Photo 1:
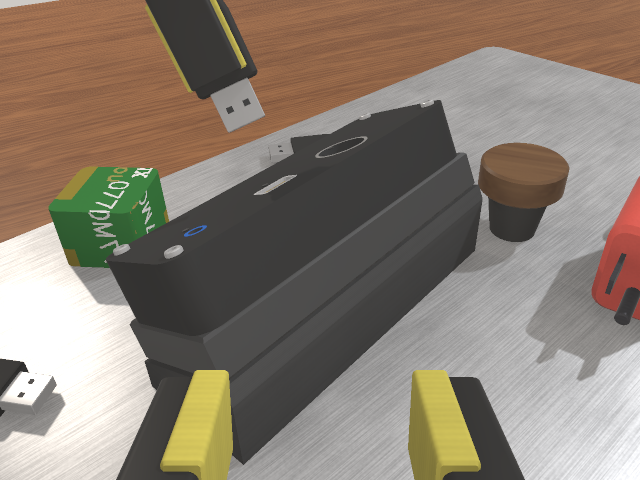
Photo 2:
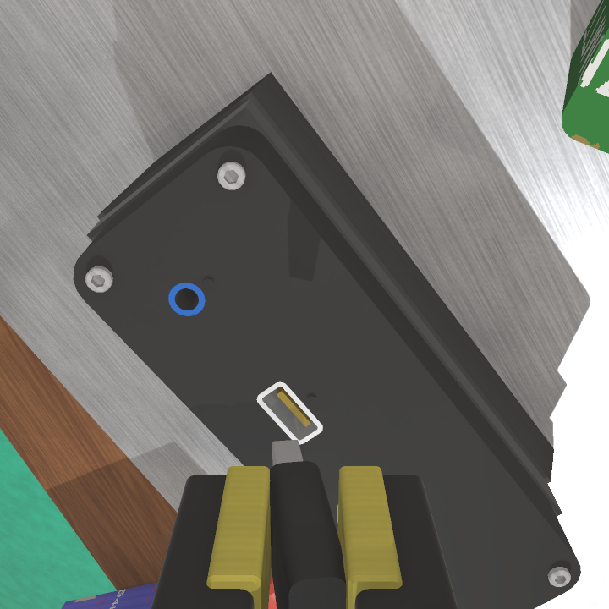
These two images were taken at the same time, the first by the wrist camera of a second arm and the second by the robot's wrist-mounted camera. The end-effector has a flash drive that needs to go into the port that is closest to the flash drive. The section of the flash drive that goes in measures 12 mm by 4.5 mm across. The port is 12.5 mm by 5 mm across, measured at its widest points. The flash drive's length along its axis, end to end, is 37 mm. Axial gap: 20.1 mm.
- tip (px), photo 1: (247, 124)
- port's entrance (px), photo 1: (275, 184)
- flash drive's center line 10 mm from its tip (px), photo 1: (232, 92)
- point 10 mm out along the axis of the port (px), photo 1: (263, 154)
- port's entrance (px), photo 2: (290, 413)
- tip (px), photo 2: (285, 470)
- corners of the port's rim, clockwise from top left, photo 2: (260, 398), (280, 385), (319, 428), (299, 441)
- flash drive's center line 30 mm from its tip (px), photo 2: (309, 591)
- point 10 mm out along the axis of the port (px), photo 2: (289, 442)
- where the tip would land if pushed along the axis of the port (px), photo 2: (287, 408)
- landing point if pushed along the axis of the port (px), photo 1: (272, 186)

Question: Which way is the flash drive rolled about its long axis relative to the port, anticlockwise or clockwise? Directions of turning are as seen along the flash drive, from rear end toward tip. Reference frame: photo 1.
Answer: clockwise

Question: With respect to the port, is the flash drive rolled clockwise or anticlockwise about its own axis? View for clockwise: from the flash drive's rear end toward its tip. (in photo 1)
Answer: clockwise

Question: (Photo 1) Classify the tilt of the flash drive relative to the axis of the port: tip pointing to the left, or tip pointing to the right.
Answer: right

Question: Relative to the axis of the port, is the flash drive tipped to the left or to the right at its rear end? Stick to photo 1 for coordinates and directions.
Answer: left

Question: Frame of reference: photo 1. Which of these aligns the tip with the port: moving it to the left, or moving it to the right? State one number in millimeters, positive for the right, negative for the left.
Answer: 1

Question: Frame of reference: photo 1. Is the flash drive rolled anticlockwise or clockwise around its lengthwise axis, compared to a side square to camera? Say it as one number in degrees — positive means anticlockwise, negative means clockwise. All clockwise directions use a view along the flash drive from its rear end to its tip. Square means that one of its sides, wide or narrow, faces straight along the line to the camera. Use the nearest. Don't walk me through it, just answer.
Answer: -2

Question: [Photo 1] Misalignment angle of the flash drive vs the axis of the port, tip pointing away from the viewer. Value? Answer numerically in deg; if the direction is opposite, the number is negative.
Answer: -8

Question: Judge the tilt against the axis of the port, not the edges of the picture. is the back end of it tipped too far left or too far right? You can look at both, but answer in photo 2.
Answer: right

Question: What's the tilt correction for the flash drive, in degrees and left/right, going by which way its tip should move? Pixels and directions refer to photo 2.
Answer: 7° right
